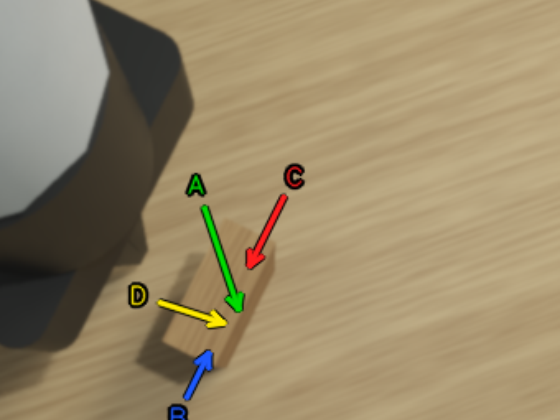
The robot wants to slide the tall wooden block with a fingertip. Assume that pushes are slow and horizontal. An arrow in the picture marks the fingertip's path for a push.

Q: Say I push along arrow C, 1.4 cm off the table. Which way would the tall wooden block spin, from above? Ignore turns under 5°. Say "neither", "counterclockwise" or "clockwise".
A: neither
